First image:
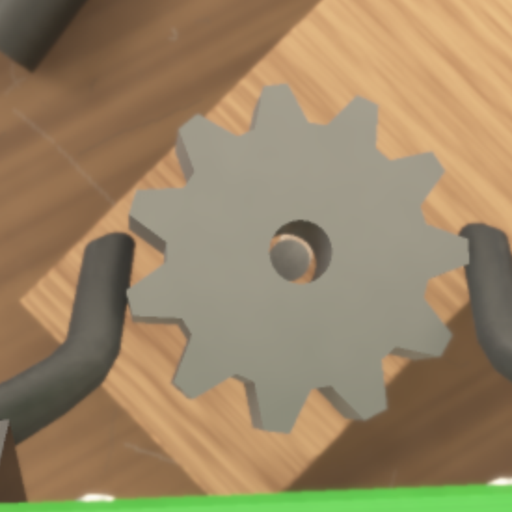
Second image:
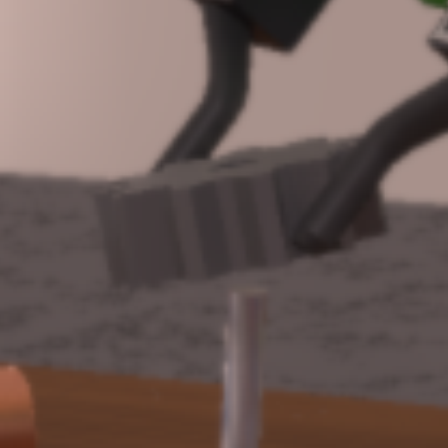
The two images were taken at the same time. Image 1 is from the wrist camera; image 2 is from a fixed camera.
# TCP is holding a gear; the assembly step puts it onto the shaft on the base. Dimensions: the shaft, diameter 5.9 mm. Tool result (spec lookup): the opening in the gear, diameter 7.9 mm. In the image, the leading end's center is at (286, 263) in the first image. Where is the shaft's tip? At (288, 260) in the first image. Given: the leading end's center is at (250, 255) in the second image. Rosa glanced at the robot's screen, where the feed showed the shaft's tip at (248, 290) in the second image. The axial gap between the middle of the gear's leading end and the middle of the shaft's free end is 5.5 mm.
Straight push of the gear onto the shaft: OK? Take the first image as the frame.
Not yet. Swing the gear's tail end 10° left and 11° toward the bottom of the picture, pivoting on its leading end. Then guide it straight on.
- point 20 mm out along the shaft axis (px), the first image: (281, 272)
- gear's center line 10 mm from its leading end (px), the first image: (296, 255)
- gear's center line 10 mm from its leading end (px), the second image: (238, 191)
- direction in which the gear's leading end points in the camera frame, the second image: [0.18, 0.98, 0.07]
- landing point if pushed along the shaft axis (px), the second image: (249, 290)
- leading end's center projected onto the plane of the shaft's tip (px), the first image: (288, 260)
